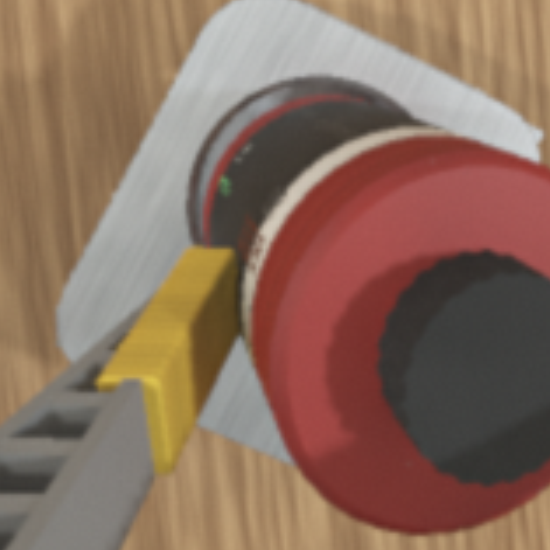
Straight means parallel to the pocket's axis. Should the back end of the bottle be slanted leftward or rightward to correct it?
It should be slanted leftward.
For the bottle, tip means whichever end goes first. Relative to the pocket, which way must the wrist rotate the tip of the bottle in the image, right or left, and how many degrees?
Right, 15 degrees
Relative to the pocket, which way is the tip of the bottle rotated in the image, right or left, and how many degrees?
Left, 15 degrees
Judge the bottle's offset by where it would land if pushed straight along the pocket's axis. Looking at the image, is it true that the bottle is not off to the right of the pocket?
No
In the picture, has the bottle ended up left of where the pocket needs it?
No
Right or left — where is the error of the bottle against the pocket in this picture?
Right
